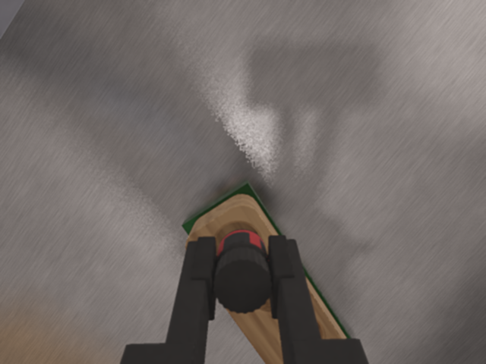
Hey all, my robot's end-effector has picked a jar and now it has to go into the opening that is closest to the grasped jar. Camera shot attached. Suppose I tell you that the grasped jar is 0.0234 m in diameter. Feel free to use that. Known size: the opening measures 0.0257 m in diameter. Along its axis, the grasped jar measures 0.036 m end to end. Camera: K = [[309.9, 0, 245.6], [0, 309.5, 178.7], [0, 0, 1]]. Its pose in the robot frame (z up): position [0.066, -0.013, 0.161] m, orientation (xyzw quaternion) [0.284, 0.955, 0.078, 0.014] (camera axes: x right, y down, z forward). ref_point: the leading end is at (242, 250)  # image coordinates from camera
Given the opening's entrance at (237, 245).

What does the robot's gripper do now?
Shift the jar 2 mm left and 5 mm to the far side. Then guide it straight in.

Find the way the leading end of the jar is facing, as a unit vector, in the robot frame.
[0.00, 0.00, -1.00]

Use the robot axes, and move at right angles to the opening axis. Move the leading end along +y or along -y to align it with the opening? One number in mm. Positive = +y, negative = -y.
+3

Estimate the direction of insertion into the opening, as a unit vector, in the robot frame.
[0.00, 0.00, -1.00]

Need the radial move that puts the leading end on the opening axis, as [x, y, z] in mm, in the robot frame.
[4.3, 2.6, 0.0]

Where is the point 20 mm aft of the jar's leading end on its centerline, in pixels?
(242, 268)

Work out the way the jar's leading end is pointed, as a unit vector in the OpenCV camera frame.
[-0.02, -0.16, 0.99]

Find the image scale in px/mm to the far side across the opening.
1.7

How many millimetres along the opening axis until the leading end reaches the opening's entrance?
19 mm

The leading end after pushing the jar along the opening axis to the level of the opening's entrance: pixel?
(241, 237)

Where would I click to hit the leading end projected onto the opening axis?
(237, 259)

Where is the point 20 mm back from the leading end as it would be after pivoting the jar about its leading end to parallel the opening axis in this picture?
(242, 268)

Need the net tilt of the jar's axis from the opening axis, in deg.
0
